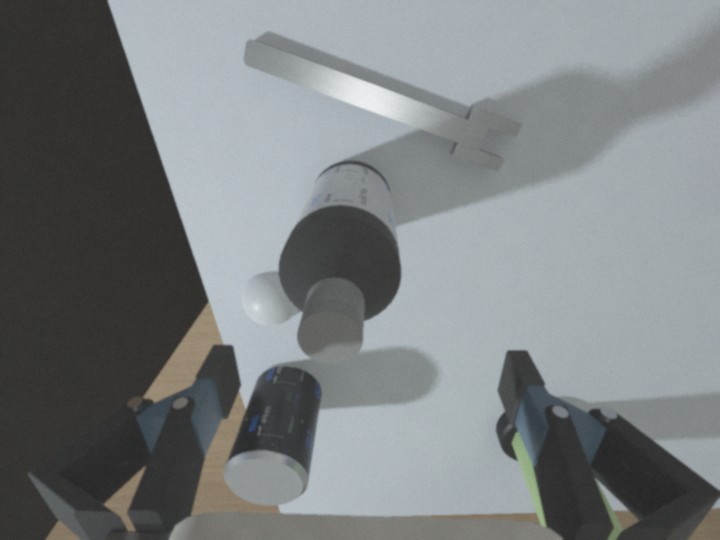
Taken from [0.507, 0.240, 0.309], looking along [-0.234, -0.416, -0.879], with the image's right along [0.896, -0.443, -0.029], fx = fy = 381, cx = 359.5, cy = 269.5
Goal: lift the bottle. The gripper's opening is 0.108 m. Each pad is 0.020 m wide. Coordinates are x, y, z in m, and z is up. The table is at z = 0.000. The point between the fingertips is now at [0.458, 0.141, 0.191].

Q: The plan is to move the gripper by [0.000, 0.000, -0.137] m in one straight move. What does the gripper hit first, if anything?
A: The bottle

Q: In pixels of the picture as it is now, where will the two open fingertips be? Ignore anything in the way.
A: [296, 234] and [445, 236]

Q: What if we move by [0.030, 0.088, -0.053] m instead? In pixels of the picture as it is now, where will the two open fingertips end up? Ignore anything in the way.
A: [215, 112] and [473, 113]

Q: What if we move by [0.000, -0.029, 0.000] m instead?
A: [276, 411] and [520, 417]
